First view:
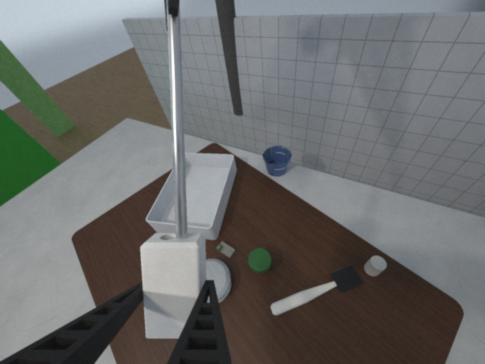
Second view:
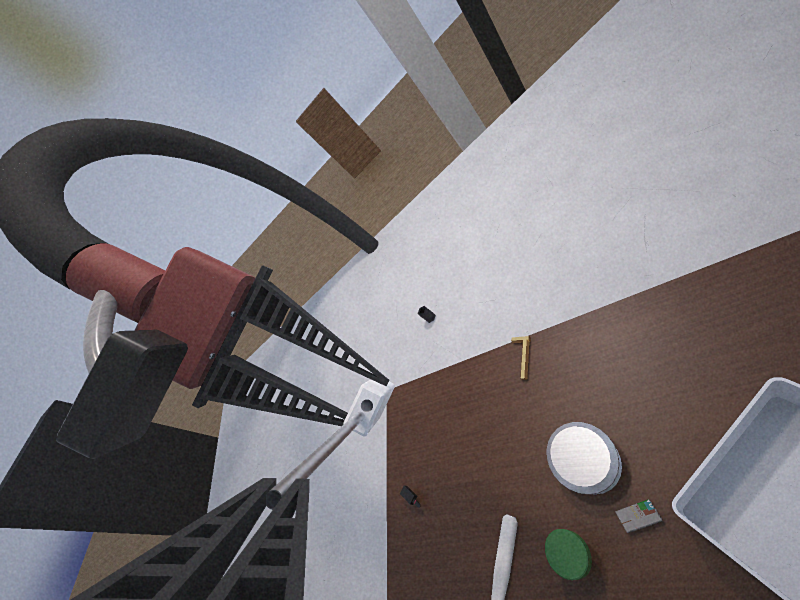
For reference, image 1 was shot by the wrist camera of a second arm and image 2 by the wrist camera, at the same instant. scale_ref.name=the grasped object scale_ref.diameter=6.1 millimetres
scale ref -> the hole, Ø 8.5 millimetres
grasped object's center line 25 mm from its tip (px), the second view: [350, 425]
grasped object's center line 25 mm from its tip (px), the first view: [180, 192]
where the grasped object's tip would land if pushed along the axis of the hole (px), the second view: [360, 416]
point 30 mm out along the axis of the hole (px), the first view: [165, 183]
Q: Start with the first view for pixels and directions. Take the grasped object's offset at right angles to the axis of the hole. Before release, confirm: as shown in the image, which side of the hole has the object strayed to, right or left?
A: Right
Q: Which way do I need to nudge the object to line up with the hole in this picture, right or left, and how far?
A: Left, 7 mm
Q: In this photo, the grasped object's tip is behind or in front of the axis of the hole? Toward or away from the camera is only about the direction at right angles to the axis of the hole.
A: in front
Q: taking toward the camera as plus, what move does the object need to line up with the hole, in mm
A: -4 mm
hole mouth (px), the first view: [168, 236]
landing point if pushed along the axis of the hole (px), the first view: [181, 237]
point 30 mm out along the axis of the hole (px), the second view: [355, 415]
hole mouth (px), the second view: [366, 405]
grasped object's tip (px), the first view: [181, 236]
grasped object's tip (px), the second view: [360, 416]
